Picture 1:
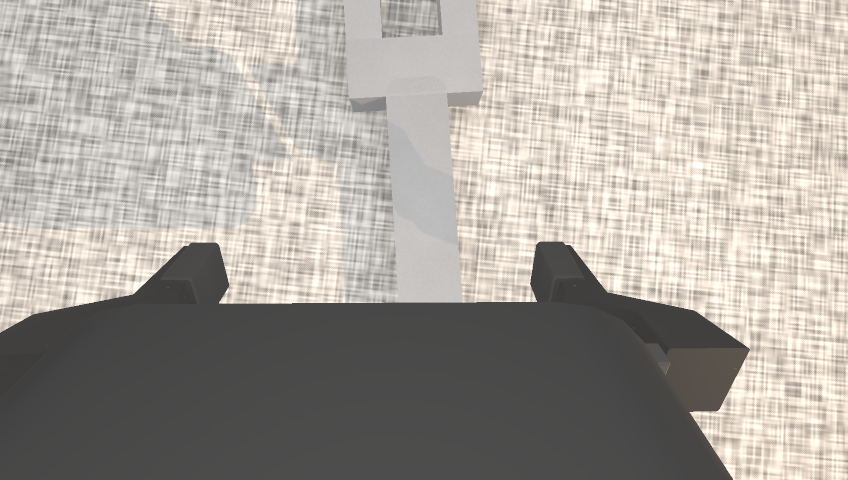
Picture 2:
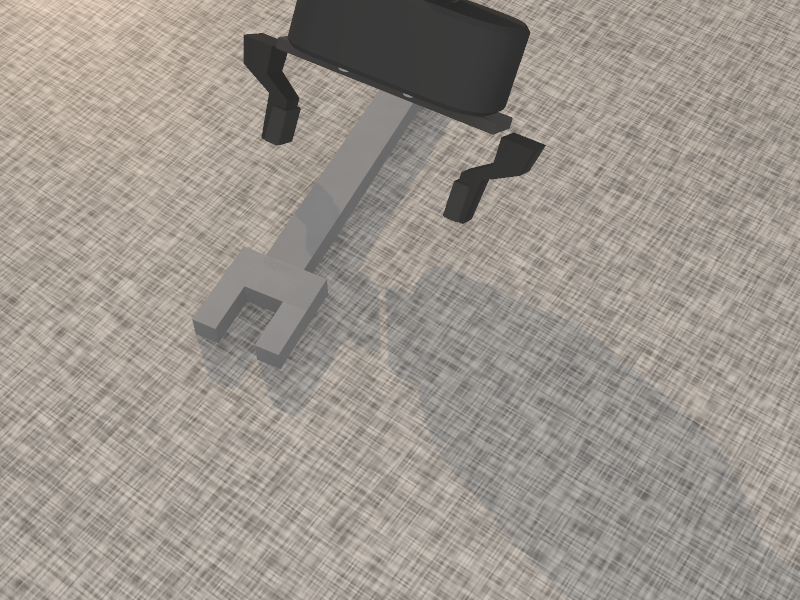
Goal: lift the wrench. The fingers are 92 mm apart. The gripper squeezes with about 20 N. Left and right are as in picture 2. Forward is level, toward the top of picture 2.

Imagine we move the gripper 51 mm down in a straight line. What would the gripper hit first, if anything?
The table
